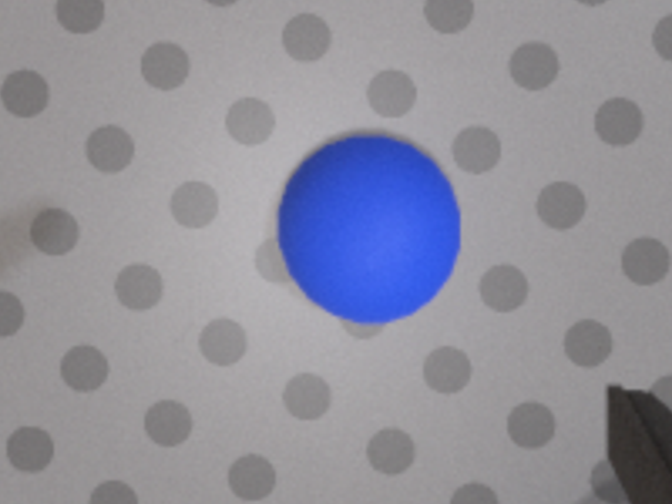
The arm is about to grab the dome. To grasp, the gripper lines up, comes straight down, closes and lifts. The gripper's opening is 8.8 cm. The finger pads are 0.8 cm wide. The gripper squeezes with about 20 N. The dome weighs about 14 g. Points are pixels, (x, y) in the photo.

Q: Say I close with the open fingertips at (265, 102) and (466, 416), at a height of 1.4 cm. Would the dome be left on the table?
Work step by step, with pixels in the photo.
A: Way in: clear.
The fingers overlap it by 0.8 cm from their tips.
They meet a corner or a slope.
That's too steep for friction to hold.
Answer: Yes
